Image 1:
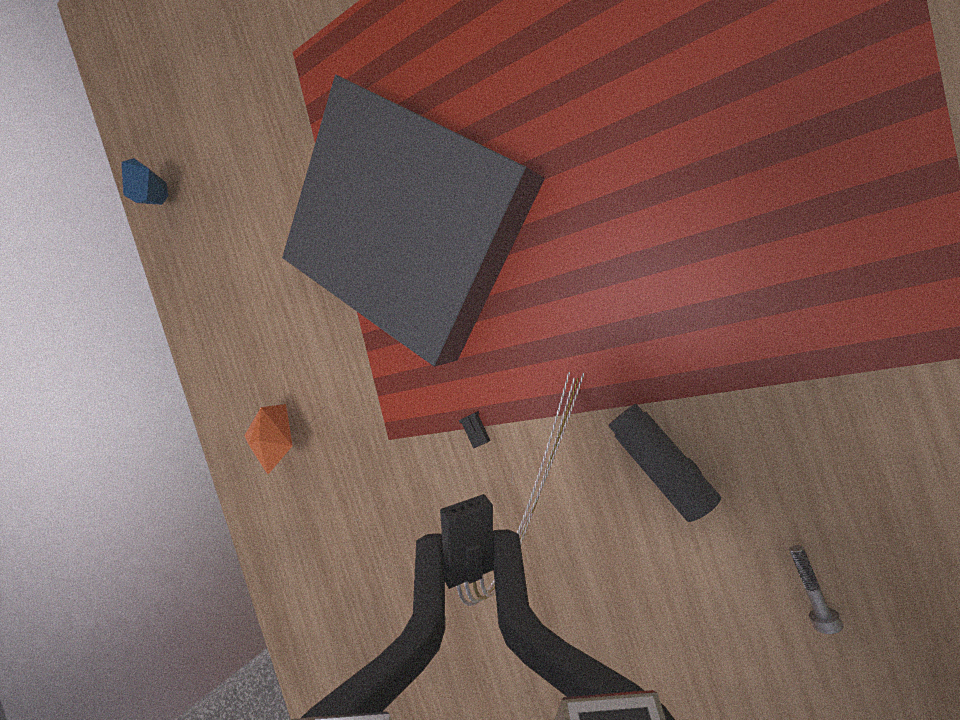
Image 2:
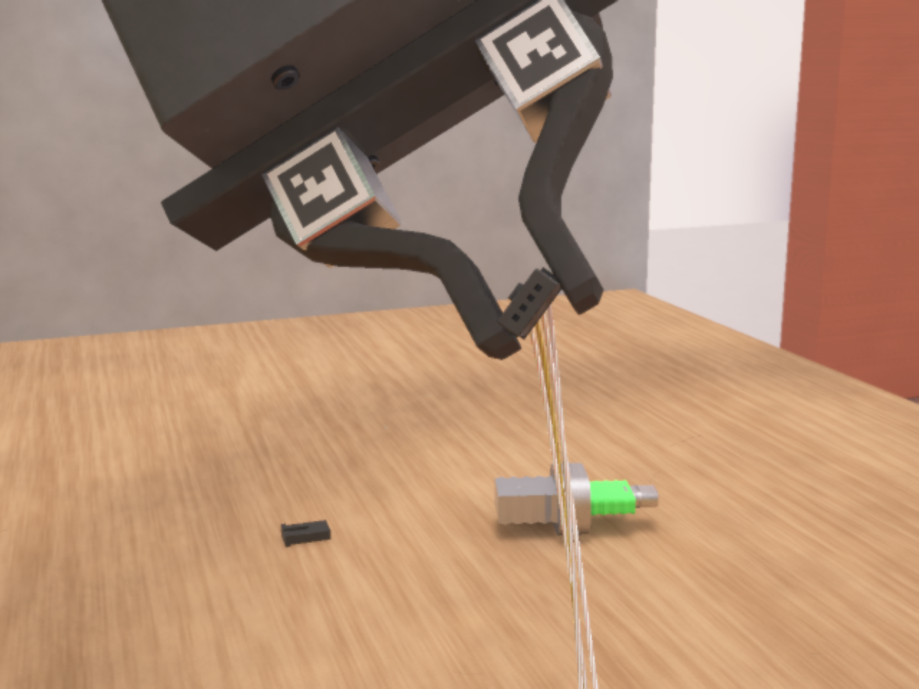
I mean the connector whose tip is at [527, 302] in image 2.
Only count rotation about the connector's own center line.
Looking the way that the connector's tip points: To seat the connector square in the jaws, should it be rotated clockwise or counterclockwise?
counterclockwise
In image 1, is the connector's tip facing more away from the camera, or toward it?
toward
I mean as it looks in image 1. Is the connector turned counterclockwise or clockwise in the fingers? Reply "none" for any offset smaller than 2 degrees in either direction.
counterclockwise
